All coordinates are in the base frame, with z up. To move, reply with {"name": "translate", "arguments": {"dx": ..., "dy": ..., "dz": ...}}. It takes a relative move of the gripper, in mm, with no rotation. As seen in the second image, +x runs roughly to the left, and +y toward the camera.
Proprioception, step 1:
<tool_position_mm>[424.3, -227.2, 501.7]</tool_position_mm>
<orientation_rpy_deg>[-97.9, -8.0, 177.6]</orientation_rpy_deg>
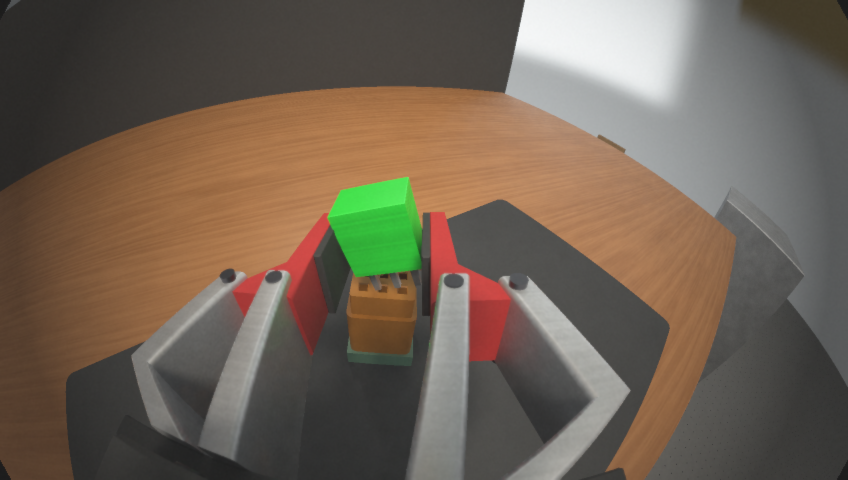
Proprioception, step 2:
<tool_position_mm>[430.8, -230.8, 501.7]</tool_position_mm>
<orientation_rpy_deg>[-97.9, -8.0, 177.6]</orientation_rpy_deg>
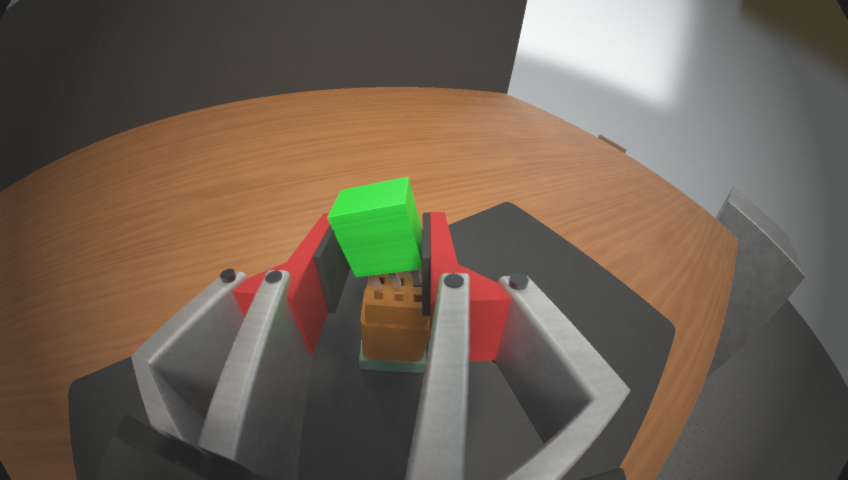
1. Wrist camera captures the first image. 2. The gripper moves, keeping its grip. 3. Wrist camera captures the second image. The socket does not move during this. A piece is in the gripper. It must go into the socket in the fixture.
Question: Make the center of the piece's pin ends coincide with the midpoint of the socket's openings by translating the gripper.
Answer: {"name": "translate", "arguments": {"dx": -0.4, "dy": 0.9, "dz": -5.5}}
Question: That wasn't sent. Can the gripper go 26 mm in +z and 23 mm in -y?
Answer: {"name": "translate", "arguments": {"dx": 0.0, "dy": -23.0, "dz": 26.0}}
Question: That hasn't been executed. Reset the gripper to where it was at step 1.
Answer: {"name": "translate", "arguments": {"dx": -6.5, "dy": 3.6, "dz": 0.0}}
